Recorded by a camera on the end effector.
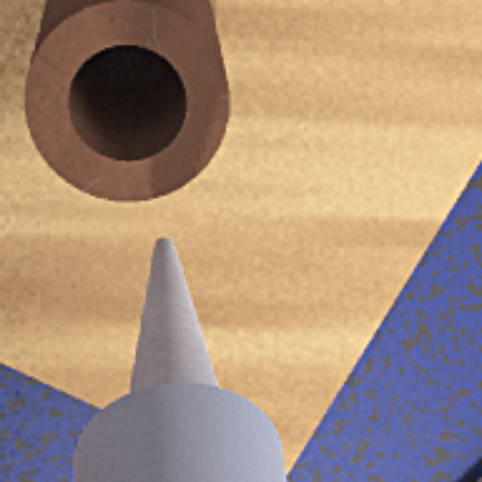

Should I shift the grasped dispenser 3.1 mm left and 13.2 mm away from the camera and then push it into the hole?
No. That move goes the wrong way. Swing the grasped dispenser's tail end 17° toward the camera, pivoting on its tip. Shift the grasped dispenser 3.1 mm left and 13.2 mm toward the camera. Then guide it straight in.

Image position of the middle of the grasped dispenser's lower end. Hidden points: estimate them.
(164, 245)

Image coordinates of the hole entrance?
(127, 103)

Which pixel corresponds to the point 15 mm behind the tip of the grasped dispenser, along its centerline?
(171, 350)

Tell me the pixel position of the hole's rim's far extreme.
(128, 161)

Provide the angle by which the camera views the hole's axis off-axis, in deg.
14

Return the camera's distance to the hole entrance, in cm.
14.6 cm

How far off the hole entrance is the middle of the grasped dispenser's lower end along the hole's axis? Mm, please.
Can't tell exactly from nearly end-on: about 0 to 4 mm. A side view would settle it.

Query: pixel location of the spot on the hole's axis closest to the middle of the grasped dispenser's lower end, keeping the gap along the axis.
(127, 105)

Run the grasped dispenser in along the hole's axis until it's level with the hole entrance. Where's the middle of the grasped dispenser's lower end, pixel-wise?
(164, 244)

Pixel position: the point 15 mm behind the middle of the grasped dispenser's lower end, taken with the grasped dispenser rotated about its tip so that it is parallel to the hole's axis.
(167, 305)

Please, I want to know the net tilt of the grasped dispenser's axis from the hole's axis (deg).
17
